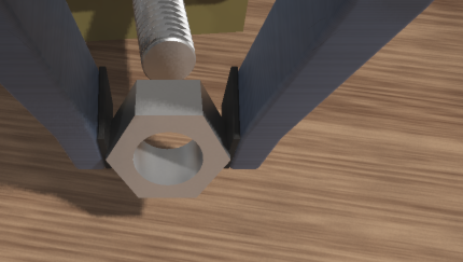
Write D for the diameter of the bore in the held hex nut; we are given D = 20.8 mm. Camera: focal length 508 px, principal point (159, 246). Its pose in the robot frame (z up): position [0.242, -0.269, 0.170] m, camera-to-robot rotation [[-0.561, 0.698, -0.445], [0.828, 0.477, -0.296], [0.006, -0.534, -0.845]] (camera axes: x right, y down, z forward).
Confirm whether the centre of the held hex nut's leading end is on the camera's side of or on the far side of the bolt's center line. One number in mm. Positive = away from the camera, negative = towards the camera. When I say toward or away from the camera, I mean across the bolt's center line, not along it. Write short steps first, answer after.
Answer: Leading end at (167, 123), bolt at (169, 63)
Gap along the axis ≈ 30.3 mm
Pushed straight on, it lands at (157, 61)
Its miss has a component of 3.8 px towards the camera
Scale that way ≈ 2.38 px/mm
Offset = 3.8 / 2.38 = 1.6 mm
=> -1.6
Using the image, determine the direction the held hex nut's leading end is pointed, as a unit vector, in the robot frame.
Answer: [-0.82, -0.56, -0.11]
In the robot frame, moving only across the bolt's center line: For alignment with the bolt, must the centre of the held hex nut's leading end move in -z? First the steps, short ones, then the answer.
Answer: Move right ≈ 3.9 mm, along [-0.64, 0.75, 0.16]
Move away from the camera ≈ 1.6 mm, along [-0.10, 0.12, -0.99]
z: 3.9 × 0.16 + 1.6 × -0.99 = -1.0 mm
=> yes
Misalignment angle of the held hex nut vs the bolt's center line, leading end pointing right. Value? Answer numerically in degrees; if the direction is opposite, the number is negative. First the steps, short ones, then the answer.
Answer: Leading end at (167, 123)
10 mm back along its center line: (167, 144)
If it were straight, that would be at (171, 147)
The difference has a component of 3.0 px left
At about 3.28 px/mm, that's 3.0 / 3.28 = 0.9 mm
Its tail end leans asin(0.9 / 10) = 5° that way, so its leading end points right
=> 5
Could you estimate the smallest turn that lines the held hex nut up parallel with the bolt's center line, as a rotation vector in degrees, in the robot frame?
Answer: [-4, 5, 6]
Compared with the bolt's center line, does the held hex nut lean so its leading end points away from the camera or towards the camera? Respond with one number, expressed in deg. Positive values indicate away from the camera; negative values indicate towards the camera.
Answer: 7
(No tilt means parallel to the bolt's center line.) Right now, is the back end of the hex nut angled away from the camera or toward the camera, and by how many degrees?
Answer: Toward the camera, 7 degrees
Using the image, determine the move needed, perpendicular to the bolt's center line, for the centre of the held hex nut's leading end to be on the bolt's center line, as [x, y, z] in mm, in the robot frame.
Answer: [-2.7, 3.1, -0.9]
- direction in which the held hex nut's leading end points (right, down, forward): [0.00, -0.78, 0.62]
